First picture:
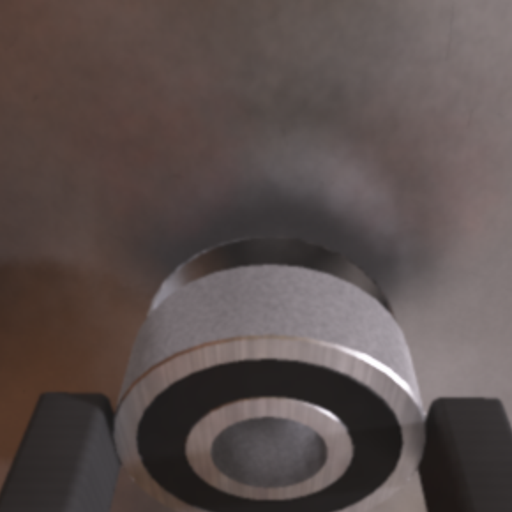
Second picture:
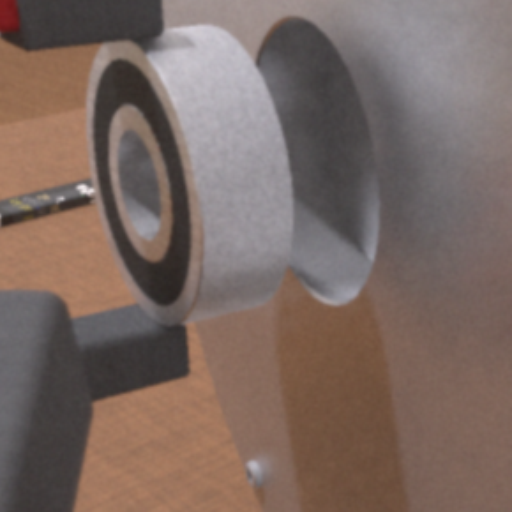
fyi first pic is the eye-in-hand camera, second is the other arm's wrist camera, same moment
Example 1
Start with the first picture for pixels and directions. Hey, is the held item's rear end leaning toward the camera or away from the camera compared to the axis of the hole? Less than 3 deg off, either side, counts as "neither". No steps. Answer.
Away

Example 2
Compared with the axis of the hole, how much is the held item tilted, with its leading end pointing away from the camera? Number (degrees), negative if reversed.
-3.9

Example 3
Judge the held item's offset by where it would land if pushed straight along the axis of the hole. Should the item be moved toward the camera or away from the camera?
away from the camera

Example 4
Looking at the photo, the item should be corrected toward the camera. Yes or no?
No
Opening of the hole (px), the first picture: x=270, y=353
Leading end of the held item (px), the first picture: x=269, y=383
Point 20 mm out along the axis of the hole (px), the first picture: x=266, y=439
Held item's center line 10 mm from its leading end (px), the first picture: x=269, y=435
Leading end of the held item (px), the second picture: x=223, y=169
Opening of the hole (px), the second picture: x=308, y=164
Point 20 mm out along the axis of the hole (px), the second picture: x=181, y=187
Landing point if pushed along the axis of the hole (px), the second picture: x=297, y=156
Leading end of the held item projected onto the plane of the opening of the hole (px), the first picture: x=272, y=336
